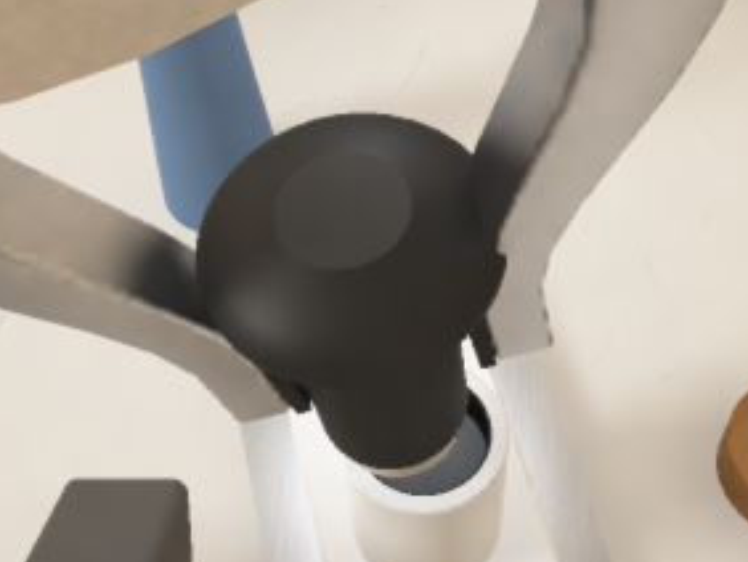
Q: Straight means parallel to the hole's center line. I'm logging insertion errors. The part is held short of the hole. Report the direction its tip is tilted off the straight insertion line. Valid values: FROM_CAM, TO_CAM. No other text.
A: FROM_CAM
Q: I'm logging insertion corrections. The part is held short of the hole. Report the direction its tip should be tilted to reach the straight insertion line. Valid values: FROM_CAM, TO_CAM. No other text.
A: TO_CAM
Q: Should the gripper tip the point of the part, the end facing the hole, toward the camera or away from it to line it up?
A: Toward the camera
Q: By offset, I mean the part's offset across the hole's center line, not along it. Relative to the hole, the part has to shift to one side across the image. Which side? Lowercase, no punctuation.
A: right
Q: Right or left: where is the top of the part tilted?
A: left
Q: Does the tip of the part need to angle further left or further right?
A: Further left
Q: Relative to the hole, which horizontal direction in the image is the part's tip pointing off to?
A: Right
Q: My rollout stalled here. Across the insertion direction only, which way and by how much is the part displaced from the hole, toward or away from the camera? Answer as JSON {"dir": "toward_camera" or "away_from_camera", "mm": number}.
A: {"dir": "away_from_camera", "mm": 1.5}
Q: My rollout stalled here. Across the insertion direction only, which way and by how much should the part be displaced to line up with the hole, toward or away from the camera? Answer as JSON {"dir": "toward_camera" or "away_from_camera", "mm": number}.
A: {"dir": "toward_camera", "mm": 1.5}
